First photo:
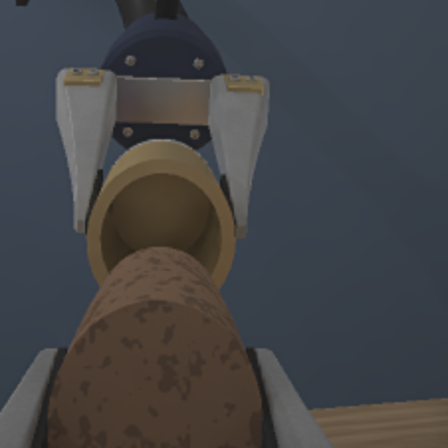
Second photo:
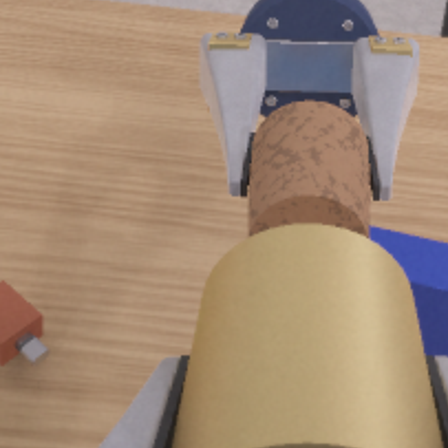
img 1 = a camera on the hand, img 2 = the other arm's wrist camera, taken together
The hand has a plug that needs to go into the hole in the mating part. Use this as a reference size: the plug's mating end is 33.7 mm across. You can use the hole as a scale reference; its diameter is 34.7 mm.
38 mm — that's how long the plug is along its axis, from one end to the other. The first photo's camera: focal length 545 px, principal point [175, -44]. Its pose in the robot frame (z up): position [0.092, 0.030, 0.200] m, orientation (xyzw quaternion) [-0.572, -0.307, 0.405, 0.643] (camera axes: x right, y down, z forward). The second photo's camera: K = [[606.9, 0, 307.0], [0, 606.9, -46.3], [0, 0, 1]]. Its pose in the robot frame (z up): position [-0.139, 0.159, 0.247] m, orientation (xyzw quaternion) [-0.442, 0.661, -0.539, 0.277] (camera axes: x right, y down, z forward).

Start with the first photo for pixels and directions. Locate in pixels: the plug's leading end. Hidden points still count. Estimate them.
[158, 316]
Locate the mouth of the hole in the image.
[161, 237]
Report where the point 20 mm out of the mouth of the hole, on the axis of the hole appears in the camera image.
[161, 262]
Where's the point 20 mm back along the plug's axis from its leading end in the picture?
[157, 361]
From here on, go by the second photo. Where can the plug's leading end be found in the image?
[308, 245]
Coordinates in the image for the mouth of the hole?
[307, 310]
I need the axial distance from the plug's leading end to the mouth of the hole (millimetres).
27.0
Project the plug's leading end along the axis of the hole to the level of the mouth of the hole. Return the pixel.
[308, 345]
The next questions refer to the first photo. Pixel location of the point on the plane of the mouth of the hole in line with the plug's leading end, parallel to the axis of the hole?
[158, 272]
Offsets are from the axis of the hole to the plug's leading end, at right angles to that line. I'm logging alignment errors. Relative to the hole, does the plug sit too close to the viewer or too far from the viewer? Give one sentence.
It sits too far from the viewer.
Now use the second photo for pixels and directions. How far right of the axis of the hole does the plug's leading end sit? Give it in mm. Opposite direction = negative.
0.3
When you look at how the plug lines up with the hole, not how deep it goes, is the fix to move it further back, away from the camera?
No
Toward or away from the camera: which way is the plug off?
Away from the camera
